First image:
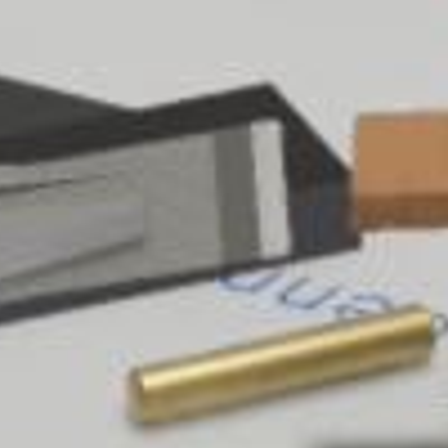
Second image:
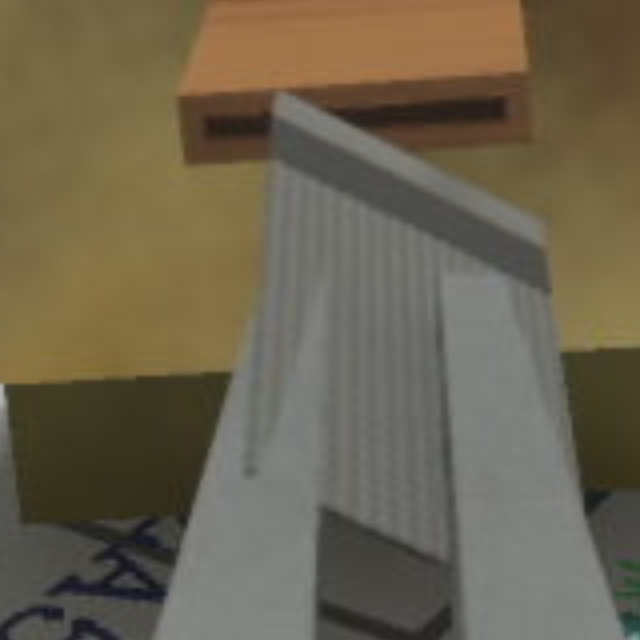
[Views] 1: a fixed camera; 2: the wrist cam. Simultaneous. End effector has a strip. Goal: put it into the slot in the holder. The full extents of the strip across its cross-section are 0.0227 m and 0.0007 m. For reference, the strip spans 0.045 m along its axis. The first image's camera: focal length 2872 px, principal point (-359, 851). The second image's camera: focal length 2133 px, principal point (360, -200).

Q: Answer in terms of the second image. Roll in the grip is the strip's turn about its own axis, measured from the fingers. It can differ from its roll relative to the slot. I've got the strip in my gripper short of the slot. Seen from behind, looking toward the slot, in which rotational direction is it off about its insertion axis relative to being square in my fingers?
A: Clockwise
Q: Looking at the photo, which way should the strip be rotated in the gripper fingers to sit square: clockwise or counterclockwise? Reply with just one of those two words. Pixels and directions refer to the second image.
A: counterclockwise
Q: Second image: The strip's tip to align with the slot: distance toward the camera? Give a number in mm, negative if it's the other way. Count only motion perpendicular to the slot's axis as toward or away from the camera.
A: -0.9
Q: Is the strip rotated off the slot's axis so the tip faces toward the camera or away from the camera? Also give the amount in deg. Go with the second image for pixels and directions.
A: Toward, 7.5°
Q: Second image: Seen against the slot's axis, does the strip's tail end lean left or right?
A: Right
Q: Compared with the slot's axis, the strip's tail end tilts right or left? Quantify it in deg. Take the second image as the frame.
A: Right, 2.8°
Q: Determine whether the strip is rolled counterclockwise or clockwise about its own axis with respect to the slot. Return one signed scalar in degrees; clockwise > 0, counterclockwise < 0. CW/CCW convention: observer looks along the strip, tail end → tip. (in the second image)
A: 34.4
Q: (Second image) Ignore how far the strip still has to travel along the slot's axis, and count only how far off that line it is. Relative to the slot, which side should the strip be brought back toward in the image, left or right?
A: Left
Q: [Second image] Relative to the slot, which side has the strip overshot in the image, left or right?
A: Right
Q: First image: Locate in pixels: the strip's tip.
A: (284, 186)
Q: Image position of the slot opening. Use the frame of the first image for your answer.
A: (351, 172)
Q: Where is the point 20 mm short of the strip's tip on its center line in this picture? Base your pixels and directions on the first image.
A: (151, 209)
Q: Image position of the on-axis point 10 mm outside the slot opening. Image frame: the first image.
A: (284, 174)
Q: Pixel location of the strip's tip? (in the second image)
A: (408, 159)
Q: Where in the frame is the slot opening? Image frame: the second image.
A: (354, 119)
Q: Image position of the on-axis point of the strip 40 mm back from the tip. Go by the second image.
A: (423, 502)
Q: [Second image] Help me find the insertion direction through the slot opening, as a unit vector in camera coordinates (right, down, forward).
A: [0.04, -0.21, 0.98]
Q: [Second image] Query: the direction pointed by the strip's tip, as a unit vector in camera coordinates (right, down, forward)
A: [0.00, -0.33, 0.94]
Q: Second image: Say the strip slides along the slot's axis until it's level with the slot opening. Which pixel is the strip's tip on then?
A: (410, 113)
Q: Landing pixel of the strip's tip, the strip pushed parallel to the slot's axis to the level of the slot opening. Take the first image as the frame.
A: (351, 184)
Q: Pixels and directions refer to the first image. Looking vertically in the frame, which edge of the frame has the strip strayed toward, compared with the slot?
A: The bottom edge
